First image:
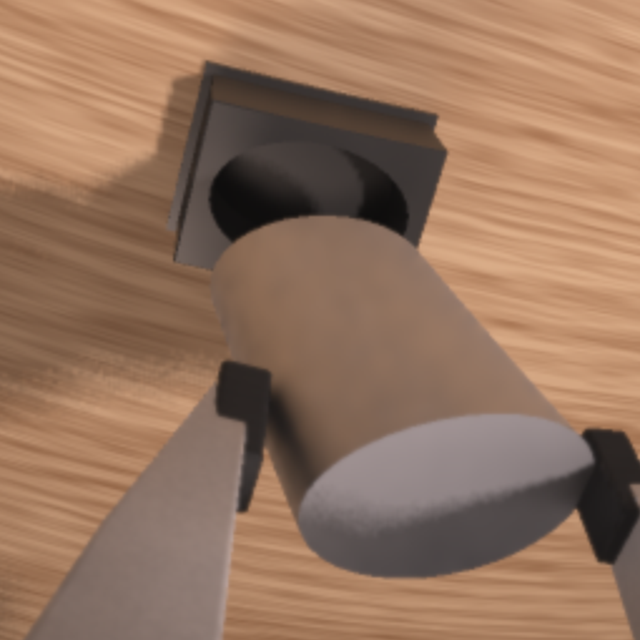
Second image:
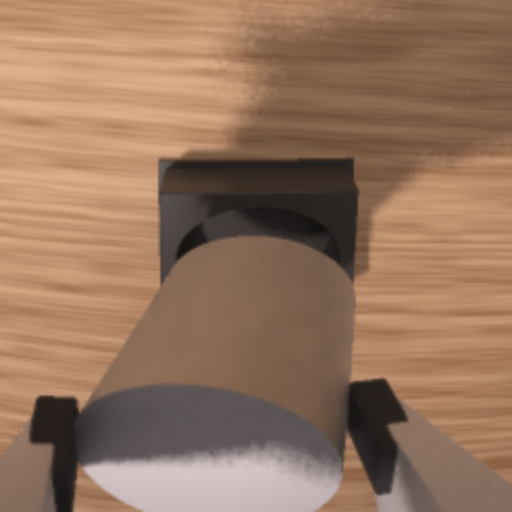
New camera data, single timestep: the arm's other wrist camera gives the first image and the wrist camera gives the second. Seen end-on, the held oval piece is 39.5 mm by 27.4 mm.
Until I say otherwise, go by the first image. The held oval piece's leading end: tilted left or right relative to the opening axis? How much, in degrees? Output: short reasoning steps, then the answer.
Leading end at [324, 288]
50 mm back along its center line: [440, 476]
If it were straight, that would be at [371, 474]
The difference has a component of 66.7 px right
At about 8.25 px/mm, that's 66.7 / 8.25 = 8.1 mm
Its tail end leans asin(8.1 / 50) = 9° that way, so its leading end points left
So: Left, 9 deg

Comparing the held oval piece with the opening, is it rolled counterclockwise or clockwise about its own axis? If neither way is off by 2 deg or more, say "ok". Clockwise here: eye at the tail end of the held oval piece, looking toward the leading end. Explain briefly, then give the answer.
Across its leading end, its midline runs from [212, 275] to [426, 296]
Matched to the opening, that would run from [212, 276] to [426, 296]
So it's rolled about 0°
So: ok

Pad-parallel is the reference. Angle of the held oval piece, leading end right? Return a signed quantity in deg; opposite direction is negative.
-17

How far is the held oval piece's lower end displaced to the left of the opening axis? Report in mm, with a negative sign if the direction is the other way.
0.8

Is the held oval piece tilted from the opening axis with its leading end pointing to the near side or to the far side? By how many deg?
Near side, 4 deg

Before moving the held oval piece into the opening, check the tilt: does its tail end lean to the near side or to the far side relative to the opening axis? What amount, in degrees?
Far side, 4 deg

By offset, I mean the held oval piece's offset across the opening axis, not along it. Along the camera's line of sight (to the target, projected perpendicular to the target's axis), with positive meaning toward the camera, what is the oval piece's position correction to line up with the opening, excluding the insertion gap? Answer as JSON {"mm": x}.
{"mm": 3.4}

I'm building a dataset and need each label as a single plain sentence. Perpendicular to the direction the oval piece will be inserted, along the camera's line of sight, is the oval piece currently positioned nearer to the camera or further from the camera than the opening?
It is positioned further from the camera.
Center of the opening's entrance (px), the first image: [310, 210]
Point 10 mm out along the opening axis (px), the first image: [315, 231]
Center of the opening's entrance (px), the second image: [258, 260]
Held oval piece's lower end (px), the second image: [259, 296]
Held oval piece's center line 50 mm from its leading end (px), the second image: [209, 441]
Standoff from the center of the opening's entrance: 26.2 mm
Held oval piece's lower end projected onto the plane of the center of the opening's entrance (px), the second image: [255, 247]
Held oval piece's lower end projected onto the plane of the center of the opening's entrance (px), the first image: [309, 226]

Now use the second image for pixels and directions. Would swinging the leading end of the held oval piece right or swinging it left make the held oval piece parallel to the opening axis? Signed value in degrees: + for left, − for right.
10

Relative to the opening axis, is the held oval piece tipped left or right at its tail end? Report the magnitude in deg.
Left, 10 deg
